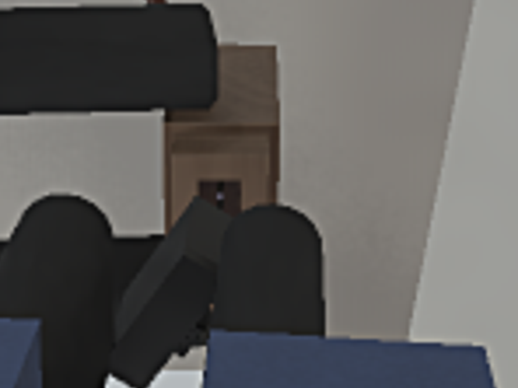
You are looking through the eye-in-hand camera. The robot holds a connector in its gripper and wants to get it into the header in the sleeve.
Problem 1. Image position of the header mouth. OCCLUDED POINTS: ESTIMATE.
[219, 236]

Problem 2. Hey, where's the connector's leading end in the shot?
[178, 254]

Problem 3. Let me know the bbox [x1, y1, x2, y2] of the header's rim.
[198, 180, 241, 291]

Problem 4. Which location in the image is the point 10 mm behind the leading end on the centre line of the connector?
[167, 301]

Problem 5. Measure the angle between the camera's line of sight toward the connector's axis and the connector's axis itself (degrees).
31

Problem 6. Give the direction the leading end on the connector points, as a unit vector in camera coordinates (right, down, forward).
[0.13, -0.40, 0.91]

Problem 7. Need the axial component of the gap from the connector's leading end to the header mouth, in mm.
20

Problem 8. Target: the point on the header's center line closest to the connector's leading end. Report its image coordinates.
[215, 315]

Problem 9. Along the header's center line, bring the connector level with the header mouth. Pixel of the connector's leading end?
[186, 181]

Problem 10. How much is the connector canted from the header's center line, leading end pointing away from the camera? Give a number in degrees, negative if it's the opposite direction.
-2

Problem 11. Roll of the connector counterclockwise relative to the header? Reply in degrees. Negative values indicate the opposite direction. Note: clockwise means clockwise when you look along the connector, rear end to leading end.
-33

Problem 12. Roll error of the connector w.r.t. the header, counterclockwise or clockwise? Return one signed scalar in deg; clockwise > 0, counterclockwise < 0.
33

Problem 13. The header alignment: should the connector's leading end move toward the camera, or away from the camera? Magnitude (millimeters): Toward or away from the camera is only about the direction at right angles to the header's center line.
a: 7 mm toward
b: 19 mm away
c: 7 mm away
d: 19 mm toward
c

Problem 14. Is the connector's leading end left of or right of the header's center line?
left

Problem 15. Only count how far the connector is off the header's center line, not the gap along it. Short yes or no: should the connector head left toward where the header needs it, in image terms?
No

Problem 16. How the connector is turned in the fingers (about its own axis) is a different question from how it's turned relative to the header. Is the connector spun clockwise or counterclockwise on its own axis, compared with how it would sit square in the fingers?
clockwise

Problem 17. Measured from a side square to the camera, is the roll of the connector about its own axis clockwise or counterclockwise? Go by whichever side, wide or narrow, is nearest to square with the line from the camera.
clockwise
